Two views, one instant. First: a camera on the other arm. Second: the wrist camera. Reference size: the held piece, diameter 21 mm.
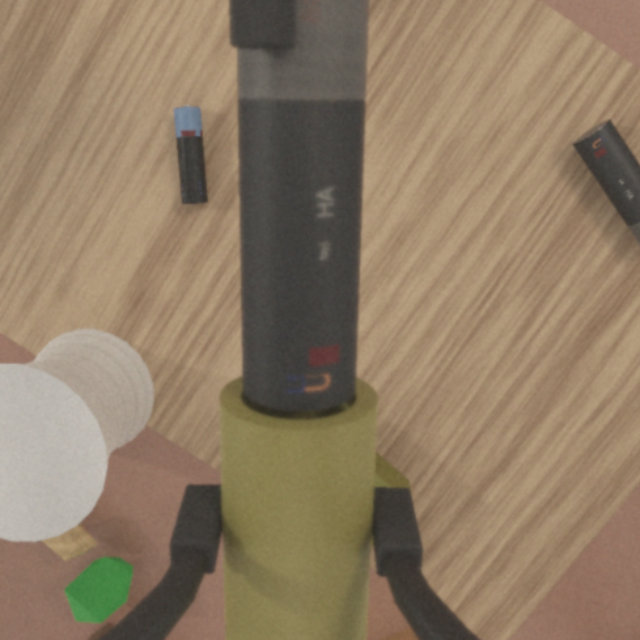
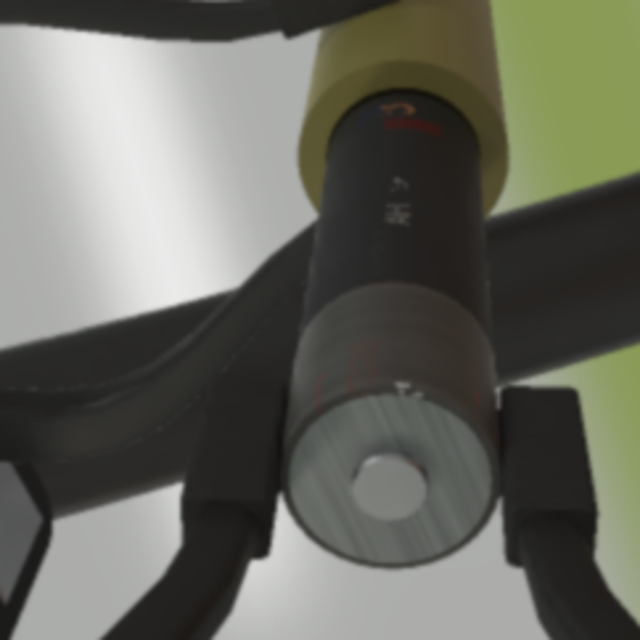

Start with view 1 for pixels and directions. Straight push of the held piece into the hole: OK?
Yes. It's lined up and straight, so slide it straight in.
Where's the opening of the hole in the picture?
(298, 395)
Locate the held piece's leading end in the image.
(299, 389)
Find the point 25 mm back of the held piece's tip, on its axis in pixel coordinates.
(300, 256)
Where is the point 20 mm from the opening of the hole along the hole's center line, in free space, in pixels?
(299, 291)
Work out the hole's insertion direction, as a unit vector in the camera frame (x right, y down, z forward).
[-0.01, 0.95, 0.31]
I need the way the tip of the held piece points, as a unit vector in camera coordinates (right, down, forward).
[-0.01, 0.95, 0.31]
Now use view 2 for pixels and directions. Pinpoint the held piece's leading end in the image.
(403, 163)
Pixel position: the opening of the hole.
(403, 159)
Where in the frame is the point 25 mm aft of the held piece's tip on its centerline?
(399, 250)
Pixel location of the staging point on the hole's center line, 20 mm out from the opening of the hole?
(401, 226)
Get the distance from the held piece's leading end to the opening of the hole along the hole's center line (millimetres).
1.2 mm
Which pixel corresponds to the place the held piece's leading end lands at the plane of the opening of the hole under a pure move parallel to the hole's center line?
(403, 160)
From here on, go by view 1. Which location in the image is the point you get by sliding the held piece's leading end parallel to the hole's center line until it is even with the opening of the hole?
(299, 395)
